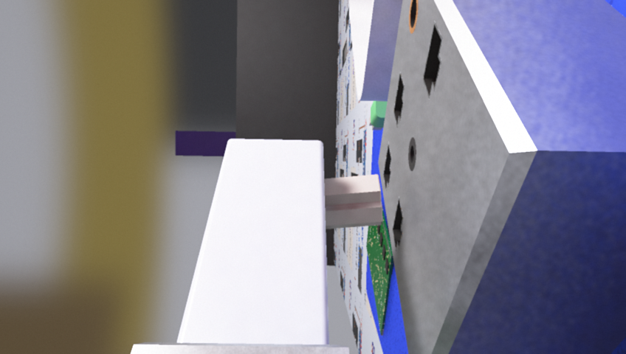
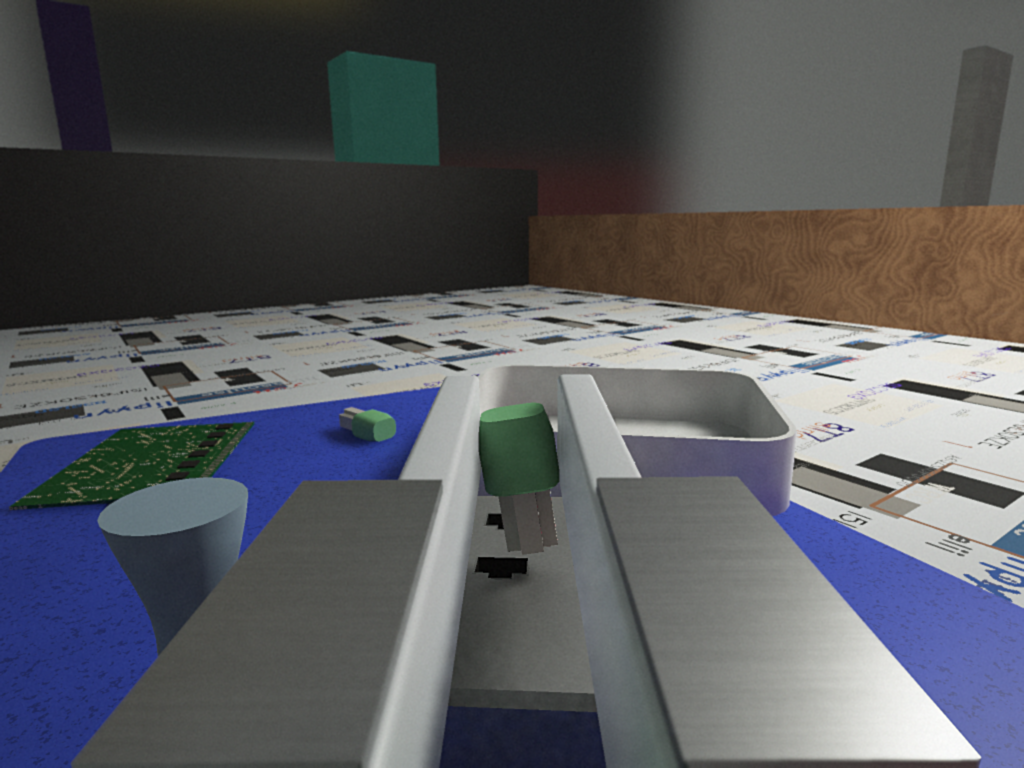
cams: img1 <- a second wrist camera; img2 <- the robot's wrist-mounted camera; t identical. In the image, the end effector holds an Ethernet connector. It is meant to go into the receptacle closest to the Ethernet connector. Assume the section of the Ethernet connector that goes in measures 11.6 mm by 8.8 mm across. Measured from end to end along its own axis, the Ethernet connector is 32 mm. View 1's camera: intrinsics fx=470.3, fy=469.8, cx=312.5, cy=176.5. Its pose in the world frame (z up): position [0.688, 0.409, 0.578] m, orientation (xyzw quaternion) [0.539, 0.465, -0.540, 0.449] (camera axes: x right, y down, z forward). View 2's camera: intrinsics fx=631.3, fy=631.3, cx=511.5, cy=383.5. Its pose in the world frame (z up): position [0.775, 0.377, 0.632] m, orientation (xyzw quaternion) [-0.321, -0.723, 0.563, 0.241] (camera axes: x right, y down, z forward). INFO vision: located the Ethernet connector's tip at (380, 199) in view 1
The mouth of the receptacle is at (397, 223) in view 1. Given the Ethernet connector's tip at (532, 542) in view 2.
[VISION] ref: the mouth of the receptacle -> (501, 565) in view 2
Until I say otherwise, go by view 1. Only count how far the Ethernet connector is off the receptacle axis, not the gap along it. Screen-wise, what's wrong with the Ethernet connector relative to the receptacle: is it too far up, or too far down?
It's too far up on the screen.
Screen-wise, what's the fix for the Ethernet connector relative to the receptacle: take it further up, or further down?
Take it further down on the screen.
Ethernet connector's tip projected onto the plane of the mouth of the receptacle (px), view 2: (532, 562)
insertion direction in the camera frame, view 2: [0.01, 0.97, 0.25]
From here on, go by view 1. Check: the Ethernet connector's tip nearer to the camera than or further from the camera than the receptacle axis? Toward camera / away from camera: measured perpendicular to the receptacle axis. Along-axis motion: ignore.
nearer
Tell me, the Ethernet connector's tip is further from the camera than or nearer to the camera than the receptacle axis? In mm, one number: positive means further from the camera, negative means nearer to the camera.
-4
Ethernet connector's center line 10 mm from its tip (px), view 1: (341, 202)
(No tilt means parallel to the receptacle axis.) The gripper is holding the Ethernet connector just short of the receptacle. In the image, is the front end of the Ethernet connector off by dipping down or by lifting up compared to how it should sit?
up
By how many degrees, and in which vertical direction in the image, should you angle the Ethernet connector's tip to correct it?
5° down
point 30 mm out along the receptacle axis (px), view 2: (499, 444)
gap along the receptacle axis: 5 mm
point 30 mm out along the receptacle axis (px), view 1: (284, 222)
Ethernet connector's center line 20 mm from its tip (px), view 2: (519, 462)
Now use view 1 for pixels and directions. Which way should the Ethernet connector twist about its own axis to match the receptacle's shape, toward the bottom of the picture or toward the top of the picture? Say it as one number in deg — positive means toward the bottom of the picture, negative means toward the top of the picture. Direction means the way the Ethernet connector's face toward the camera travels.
+4
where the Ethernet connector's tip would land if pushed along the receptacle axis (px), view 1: (400, 200)
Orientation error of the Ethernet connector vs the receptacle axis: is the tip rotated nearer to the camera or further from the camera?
nearer
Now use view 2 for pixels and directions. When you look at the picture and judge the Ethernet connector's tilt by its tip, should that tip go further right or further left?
The tip should go further left.
